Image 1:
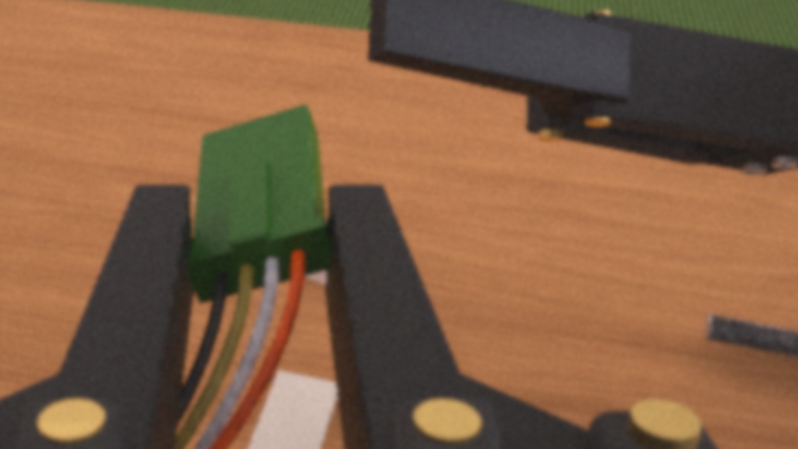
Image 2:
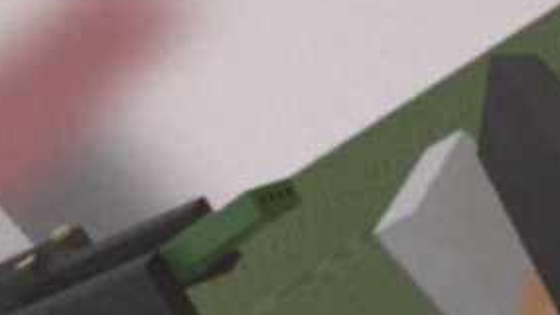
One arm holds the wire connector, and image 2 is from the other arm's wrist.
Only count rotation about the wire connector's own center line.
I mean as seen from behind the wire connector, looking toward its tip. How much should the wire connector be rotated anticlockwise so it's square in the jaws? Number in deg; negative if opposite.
-18.8

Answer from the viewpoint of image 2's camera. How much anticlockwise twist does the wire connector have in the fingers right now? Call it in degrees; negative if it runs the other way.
-18.8

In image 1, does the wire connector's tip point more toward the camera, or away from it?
away
